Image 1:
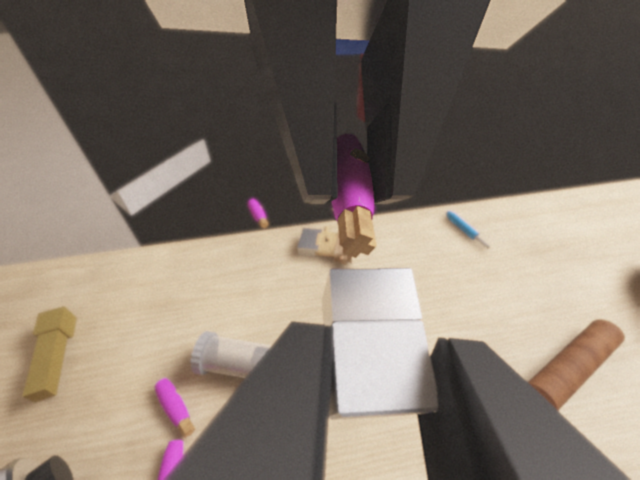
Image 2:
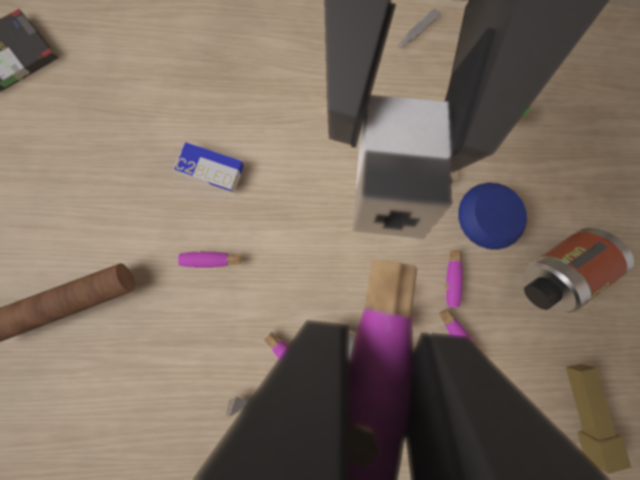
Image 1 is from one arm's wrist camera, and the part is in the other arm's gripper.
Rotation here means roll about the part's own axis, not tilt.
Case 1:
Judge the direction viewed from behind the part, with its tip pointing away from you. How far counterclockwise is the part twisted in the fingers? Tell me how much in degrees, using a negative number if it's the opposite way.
23
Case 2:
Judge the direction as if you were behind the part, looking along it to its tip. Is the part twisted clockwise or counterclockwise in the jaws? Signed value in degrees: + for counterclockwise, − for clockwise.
23
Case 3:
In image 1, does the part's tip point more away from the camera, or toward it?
Toward
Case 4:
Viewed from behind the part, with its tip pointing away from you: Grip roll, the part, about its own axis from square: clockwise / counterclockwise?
Counterclockwise
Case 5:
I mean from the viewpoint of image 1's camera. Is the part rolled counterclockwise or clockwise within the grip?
Clockwise
